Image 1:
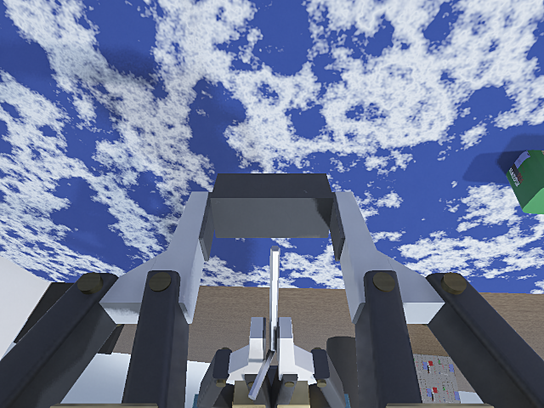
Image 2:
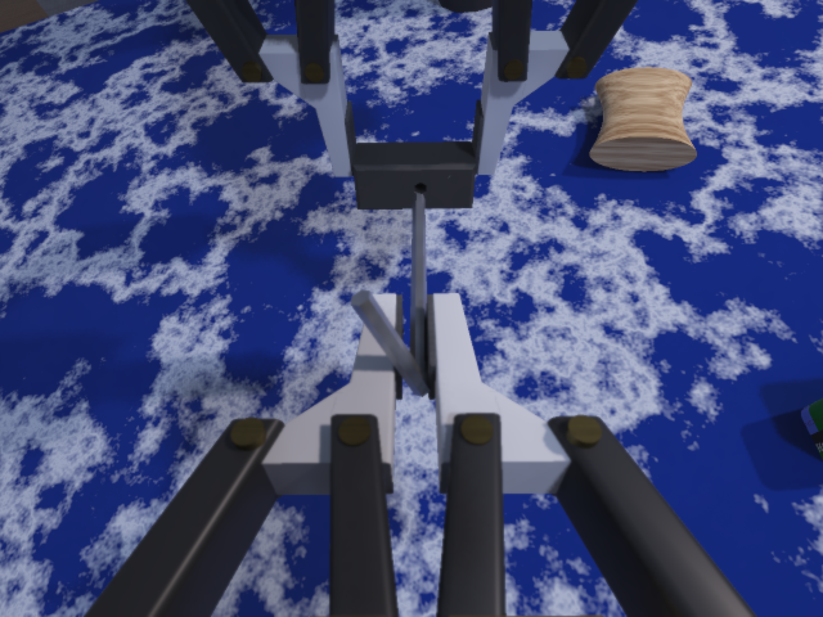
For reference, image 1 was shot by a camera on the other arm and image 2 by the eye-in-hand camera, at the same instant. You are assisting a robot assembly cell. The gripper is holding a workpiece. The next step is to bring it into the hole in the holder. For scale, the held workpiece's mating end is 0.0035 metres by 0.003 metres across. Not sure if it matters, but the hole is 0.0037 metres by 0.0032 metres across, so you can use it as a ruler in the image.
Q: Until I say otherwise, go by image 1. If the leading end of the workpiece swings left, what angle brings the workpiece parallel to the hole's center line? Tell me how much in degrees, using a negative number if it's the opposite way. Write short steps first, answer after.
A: Leading end at [275, 248]
50 mm back along its center line: [273, 332]
If it were straight, that would be at [274, 332]
The difference has a component of 1.5 px left
At about 2.28 px/mm, that's 1.5 / 2.28 = 0.7 mm
Its tail end leans asin(0.7 / 50) = 1° that way, so its leading end points right
Final answer: +1
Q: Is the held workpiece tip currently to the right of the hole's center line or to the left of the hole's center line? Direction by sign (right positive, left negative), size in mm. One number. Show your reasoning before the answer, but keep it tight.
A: Leading end at [275, 248], hole at [277, 226]
Gap along the axis ≈ 8.2 mm
Pushed straight in, it lands at [275, 229]
Its miss has a component of 1.7 px left
Scale that way ≈ 3.02 px/mm
Offset = 1.7 / 3.02 = 0.6 mm
Final answer: -0.6
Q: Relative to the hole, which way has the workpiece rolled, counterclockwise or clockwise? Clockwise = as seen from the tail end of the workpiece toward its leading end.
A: counterclockwise
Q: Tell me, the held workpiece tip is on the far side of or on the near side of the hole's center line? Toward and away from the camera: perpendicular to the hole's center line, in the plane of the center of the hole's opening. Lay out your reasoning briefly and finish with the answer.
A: Image 1: leading end at [275, 248], hole at [277, 226]
Image 2: leading end at [418, 198], hole at [420, 189]
Let g be the gap along the axis, d the offset away from image 1's camera, and s the offset to the right in image 1
s ≈ -0.6 mm
In image 1 it looks 7.5 mm out along the axis: 0.78 g - 0.63 d = 7.5
In image 2 it looks 2.4 mm out along the axis: 0.49 g + 0.87 d + 0.01 s = 2.4
Solving: g = 8.1 mm, d = -1.8 mm
Final answer: near side
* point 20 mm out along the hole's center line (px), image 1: [276, 268]
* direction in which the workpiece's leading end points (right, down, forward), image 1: [0.01, -0.82, -0.57]
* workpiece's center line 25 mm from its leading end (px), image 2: [418, 252]
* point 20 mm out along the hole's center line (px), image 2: [421, 227]
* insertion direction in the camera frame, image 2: [0.00, -0.69, 0.72]
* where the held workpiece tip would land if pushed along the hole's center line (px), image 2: [418, 183]
